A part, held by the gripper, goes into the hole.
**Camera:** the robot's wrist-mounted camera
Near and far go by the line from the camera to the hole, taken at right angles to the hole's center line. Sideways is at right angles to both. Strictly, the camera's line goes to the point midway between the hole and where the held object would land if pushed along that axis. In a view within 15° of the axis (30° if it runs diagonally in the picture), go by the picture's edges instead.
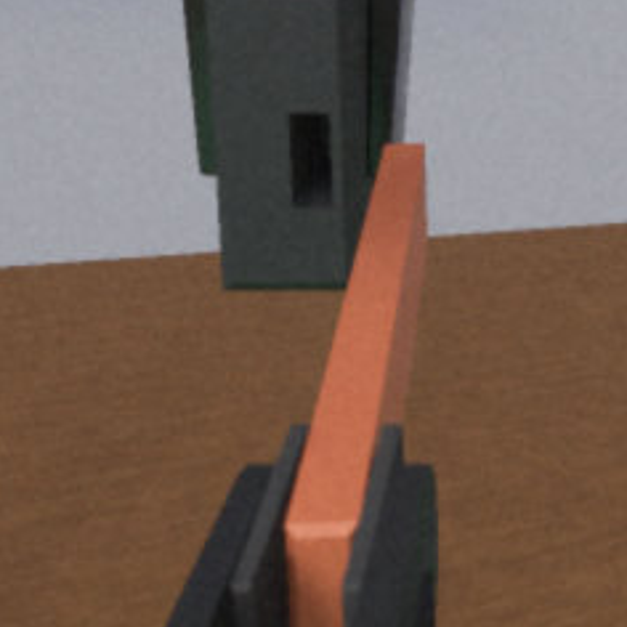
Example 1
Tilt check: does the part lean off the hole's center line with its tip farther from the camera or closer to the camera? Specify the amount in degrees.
Farther, 3°
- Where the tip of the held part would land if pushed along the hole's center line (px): (416, 158)

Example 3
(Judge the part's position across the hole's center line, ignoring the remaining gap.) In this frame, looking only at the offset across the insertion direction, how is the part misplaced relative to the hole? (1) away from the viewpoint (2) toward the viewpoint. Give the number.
2

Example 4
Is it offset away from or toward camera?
Toward
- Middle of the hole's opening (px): (310, 160)
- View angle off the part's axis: 21°
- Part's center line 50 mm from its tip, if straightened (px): (341, 410)
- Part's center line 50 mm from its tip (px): (367, 394)
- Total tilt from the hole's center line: 3°
